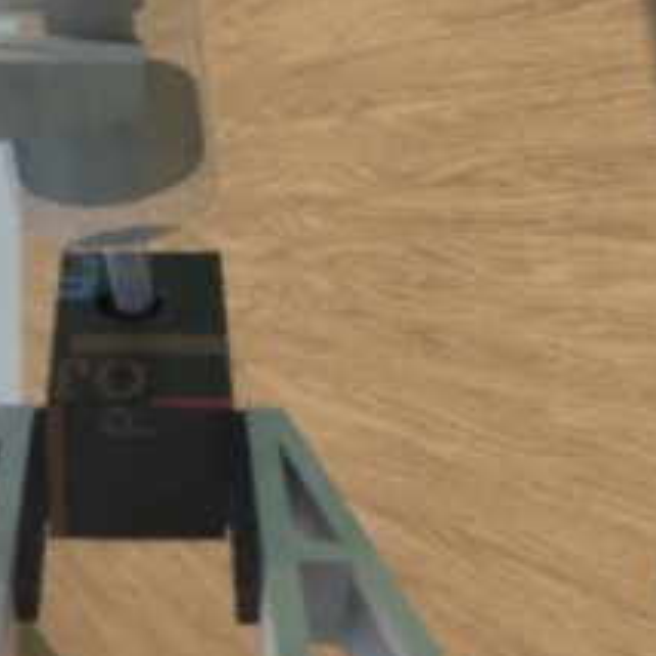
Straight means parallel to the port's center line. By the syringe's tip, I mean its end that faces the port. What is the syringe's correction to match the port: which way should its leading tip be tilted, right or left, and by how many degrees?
Left, 7.7 degrees
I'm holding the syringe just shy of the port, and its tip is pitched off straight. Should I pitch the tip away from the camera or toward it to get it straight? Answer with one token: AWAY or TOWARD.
TOWARD
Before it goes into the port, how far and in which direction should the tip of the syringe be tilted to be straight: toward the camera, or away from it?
5.6° toward the camera
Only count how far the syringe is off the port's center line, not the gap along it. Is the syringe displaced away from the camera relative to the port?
No
